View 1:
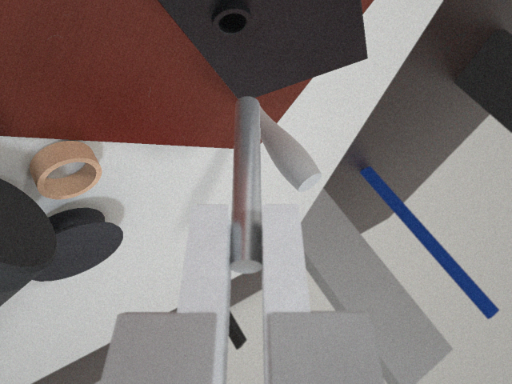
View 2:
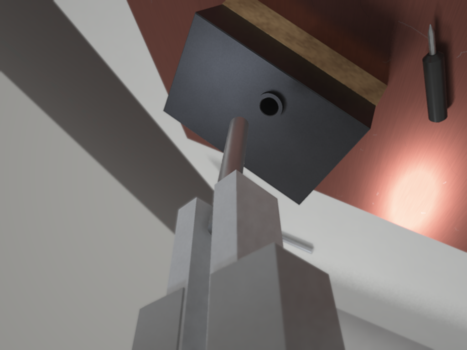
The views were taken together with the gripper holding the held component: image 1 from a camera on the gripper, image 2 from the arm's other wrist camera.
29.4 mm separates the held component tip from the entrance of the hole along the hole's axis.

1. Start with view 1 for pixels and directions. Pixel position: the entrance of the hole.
[232, 24]
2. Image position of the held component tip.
[247, 105]
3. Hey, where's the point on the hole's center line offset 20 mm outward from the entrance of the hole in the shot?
[242, 74]
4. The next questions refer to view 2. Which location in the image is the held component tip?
[239, 125]
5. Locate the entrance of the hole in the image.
[268, 106]
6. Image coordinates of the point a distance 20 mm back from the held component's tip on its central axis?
[234, 153]
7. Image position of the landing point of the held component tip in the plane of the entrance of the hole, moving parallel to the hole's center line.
[263, 100]
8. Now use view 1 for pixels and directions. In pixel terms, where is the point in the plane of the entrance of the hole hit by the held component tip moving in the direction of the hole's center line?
[233, 32]
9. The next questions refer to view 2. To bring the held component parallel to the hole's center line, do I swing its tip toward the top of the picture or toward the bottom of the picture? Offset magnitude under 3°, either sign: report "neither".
Down
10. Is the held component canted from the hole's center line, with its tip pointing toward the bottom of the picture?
No
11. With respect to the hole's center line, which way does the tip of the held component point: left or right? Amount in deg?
19° left
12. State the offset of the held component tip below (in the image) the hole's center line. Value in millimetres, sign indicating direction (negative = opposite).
-3
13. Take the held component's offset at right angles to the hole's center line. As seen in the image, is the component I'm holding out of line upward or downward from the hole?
upward
